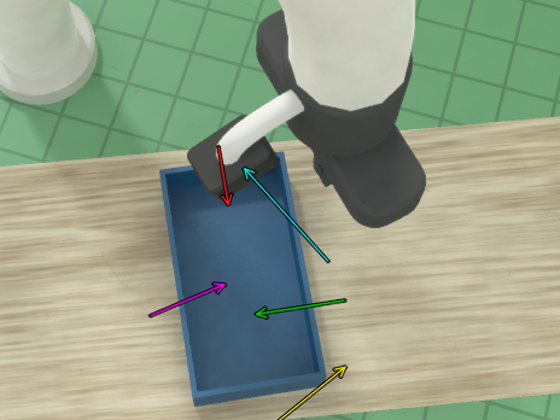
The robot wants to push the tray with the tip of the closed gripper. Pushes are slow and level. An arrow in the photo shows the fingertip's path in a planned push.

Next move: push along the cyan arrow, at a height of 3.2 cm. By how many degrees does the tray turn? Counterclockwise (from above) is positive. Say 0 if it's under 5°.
17
